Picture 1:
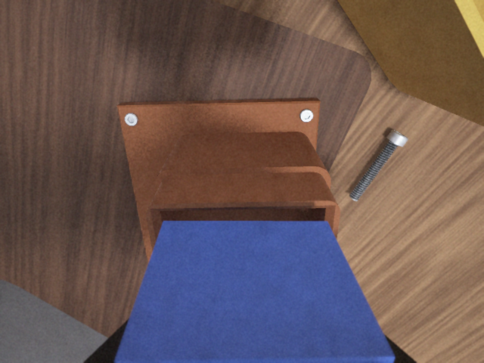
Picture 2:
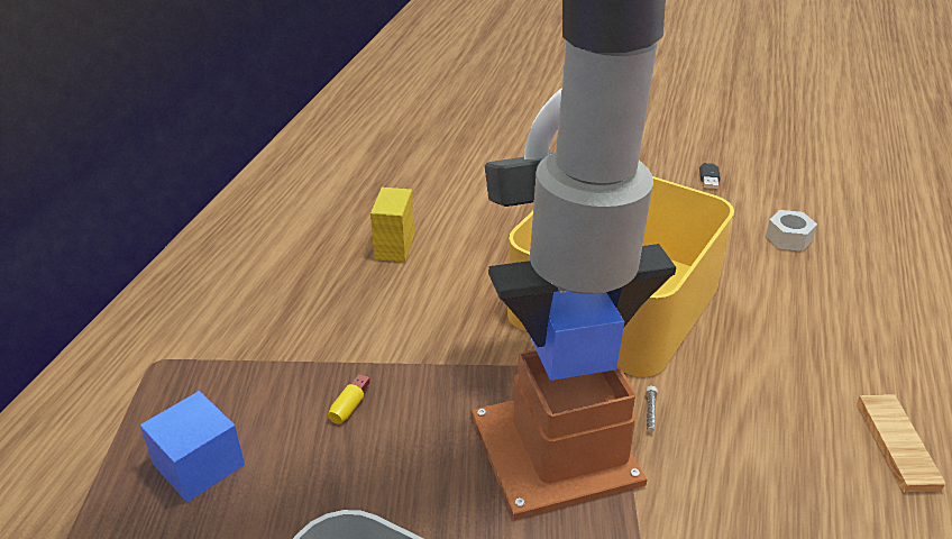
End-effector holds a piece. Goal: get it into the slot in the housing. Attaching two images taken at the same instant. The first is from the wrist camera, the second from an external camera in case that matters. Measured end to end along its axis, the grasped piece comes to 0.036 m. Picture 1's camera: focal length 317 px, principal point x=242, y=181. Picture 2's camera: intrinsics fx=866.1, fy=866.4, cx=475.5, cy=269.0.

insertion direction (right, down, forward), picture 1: [0.00, -0.44, 0.90]
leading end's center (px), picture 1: x=244, y=282
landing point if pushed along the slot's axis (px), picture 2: x=570, y=365
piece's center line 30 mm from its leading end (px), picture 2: x=576, y=311
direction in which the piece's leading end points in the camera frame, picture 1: [-0.03, -0.44, 0.90]
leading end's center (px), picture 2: x=571, y=352

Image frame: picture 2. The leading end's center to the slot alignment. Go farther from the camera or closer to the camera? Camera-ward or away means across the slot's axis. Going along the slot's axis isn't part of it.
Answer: closer

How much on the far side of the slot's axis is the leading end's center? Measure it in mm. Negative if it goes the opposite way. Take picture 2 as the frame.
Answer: 7.0
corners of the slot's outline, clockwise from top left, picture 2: x=524, y=355, x=596, y=340, x=629, y=393, x=552, y=411
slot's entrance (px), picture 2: x=575, y=374
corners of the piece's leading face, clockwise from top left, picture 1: x=163, y=220, x=326, y=220, x=308, y=332, x=175, y=334
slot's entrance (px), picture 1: x=244, y=277
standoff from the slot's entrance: 10.0 mm

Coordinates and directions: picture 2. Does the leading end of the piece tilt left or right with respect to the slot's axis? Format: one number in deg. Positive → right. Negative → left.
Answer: -2

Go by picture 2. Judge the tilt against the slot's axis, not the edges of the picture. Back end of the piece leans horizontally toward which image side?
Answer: Right
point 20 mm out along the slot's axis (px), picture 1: x=244, y=335

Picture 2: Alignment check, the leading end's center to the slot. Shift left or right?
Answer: right

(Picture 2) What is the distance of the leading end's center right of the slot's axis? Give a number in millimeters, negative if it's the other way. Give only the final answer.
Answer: -3.4

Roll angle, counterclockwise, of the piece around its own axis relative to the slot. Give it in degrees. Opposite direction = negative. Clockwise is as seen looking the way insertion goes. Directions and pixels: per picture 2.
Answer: -3

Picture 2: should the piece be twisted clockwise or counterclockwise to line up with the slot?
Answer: counterclockwise

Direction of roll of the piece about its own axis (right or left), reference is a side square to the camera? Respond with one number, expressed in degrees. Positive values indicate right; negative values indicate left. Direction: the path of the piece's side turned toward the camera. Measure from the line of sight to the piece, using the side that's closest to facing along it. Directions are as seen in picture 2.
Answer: 24
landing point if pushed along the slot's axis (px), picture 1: x=243, y=257
